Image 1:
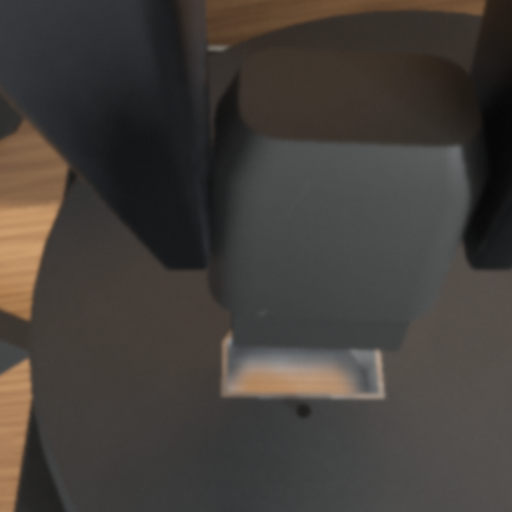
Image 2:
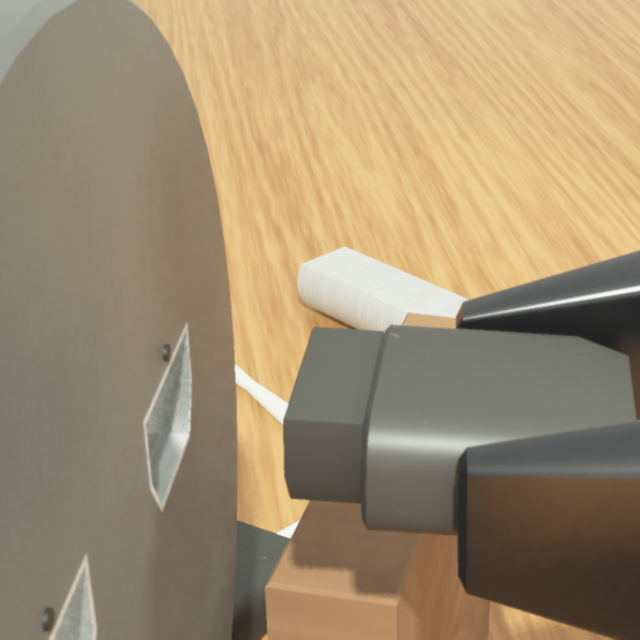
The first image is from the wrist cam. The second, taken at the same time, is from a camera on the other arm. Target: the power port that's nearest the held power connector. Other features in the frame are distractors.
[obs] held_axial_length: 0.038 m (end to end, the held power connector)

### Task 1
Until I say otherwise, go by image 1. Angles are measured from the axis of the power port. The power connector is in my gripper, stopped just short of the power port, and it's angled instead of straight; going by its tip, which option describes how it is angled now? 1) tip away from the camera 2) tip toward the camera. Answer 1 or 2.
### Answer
2

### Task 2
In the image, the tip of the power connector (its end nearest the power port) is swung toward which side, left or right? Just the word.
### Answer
left

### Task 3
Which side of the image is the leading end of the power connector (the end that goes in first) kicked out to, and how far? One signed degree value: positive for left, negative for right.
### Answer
2°

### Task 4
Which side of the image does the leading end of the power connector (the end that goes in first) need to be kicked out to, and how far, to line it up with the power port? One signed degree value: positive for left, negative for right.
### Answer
-2°

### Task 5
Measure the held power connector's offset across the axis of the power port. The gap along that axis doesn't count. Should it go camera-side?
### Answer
No.

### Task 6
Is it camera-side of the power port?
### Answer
Yes.

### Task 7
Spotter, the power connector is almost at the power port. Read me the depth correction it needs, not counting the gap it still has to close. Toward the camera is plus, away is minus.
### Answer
-1.3 mm
